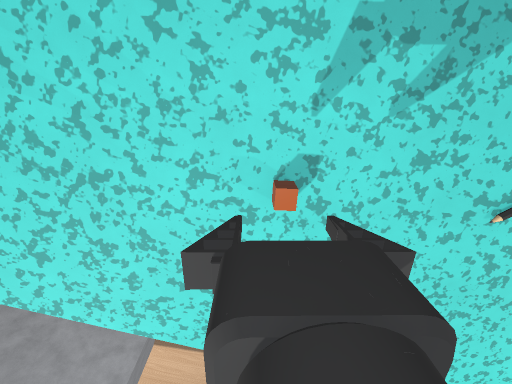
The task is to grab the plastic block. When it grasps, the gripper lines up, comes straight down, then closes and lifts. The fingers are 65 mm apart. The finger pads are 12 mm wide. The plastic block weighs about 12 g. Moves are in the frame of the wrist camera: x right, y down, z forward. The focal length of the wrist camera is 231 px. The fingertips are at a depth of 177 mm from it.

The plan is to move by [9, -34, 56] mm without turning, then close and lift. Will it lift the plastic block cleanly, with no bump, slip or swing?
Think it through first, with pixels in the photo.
Open fingertips: [254, 181] and [318, 181]
Their height above the table: 9 mm
Way in: clear.
The fingers overlap it by 17 mm from their tips.
Width at the pads: 21 mm
Once gripped, the pads press on it head-on.
Weight: about 12 g
Center of mass: [284, 195], 11 mm horizontally from the middle of where it's gripped
The pads can hold that.
Answer: Yes

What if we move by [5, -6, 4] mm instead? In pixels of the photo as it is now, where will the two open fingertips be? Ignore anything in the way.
[248, 213] and [331, 213]

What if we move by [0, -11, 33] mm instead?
[244, 205] and [315, 205]

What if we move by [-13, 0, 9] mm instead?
[226, 220] and [307, 221]

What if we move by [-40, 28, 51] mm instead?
[204, 244] and [269, 244]

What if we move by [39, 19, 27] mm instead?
[287, 239] and [360, 239]

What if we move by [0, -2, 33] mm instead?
[244, 214] and [315, 215]

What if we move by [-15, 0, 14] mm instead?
[225, 220] and [303, 220]
